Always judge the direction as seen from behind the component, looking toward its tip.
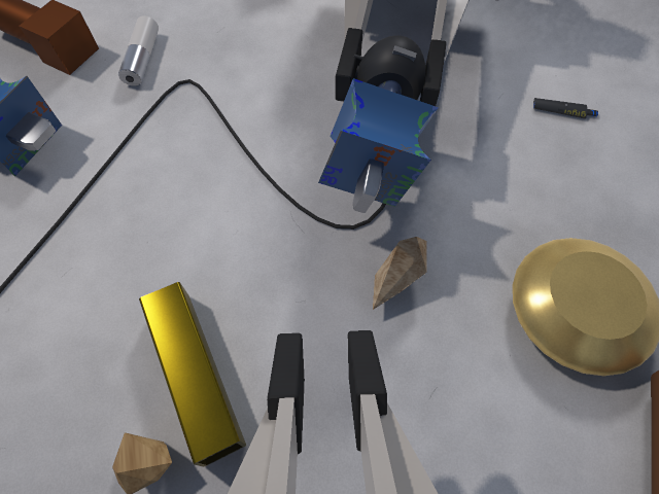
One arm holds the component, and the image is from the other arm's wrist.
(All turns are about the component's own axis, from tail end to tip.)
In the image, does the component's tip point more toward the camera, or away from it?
toward
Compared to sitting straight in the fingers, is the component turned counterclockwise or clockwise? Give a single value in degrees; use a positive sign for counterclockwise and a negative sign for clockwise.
14
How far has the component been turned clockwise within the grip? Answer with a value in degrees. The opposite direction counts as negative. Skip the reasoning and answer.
-14
